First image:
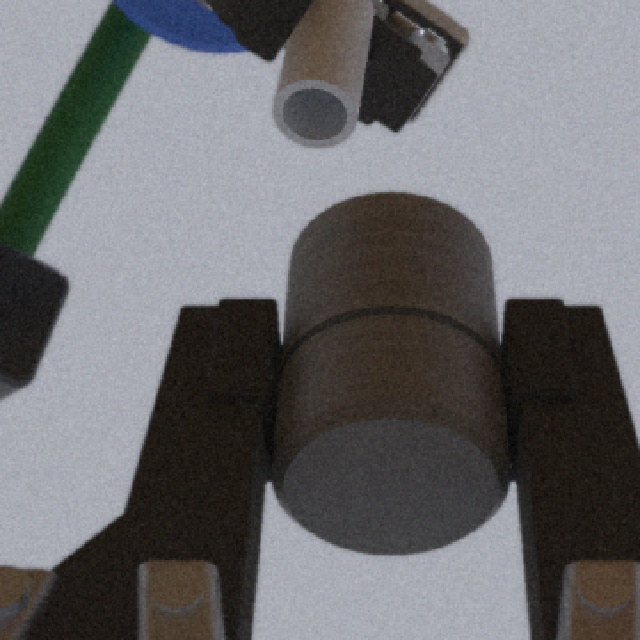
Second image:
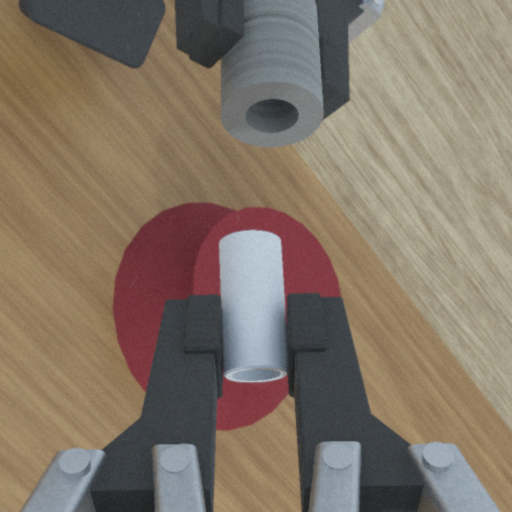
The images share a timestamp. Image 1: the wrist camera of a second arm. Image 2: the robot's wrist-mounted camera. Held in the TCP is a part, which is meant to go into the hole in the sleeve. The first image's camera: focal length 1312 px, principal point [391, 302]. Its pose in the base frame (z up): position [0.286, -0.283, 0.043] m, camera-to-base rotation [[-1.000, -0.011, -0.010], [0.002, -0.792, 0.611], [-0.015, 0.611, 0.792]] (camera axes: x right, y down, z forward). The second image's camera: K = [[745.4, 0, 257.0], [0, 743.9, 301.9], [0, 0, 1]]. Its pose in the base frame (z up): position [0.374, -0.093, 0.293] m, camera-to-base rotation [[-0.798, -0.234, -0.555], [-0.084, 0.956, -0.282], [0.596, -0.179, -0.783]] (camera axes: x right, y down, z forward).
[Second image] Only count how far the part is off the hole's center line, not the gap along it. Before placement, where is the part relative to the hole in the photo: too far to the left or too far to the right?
It's too far to the left.
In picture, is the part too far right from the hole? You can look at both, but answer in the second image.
No
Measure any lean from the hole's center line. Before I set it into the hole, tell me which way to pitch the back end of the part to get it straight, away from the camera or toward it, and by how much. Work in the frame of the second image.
Toward the camera by 5°
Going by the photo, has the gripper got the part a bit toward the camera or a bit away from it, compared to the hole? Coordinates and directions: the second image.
A bit toward the camera, 10.8 mm.
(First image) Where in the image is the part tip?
[314, 114]
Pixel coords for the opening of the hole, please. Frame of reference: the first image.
[391, 272]
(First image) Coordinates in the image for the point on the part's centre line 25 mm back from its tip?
[333, 17]
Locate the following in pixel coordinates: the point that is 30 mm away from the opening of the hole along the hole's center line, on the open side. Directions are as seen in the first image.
[391, 125]
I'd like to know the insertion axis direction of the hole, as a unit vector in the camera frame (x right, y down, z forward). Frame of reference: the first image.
[0.00, 0.68, -0.73]
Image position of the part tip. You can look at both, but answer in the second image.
[249, 243]
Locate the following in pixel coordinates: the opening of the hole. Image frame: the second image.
[272, 116]
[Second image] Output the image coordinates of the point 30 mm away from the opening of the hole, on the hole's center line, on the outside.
[275, 226]
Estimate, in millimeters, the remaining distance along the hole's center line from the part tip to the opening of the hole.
39.8 mm
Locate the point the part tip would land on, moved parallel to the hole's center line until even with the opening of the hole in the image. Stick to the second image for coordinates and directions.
[247, 86]
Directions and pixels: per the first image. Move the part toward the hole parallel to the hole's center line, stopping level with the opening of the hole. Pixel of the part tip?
[300, 303]
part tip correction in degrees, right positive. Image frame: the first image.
4
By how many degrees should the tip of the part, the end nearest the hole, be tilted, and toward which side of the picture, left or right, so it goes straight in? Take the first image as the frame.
4° to the right
